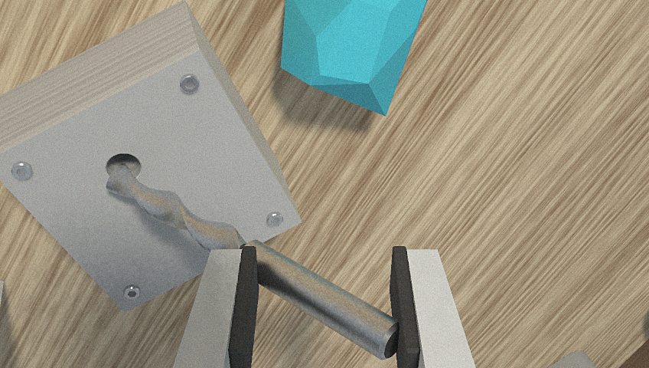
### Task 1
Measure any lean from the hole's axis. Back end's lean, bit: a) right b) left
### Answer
a

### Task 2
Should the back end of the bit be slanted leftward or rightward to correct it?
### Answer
It should be slanted leftward.

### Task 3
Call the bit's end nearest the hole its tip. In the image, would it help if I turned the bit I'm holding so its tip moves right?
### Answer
Yes

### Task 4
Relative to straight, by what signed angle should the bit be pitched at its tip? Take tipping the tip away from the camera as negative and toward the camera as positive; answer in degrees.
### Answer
+6°

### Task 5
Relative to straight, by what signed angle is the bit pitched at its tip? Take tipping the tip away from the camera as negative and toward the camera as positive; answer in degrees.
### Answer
-6°

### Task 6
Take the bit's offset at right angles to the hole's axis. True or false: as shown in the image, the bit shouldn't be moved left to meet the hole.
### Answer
True
